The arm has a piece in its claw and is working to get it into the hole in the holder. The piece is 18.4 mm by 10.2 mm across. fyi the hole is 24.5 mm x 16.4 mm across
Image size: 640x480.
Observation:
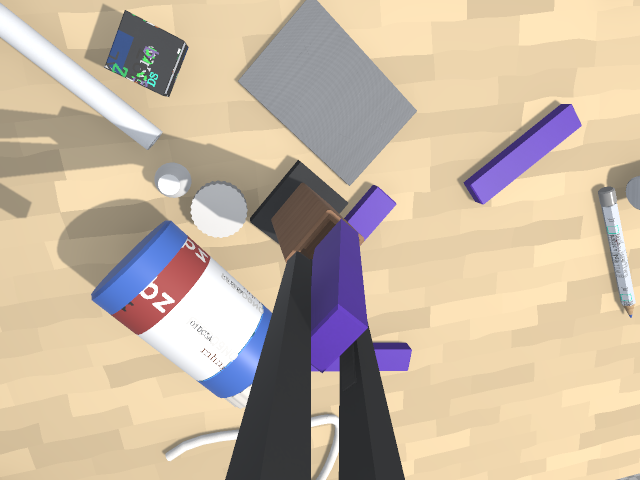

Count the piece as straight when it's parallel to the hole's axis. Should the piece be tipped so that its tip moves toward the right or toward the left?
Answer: Its tip should move toward the left.
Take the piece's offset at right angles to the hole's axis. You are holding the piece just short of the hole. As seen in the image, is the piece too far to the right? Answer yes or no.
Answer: Yes
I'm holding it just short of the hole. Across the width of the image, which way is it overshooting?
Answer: To the right.
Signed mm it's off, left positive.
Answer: -4.4 mm
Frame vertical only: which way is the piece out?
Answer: Toward the top
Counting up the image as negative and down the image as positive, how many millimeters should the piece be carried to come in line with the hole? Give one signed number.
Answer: +5.9 mm
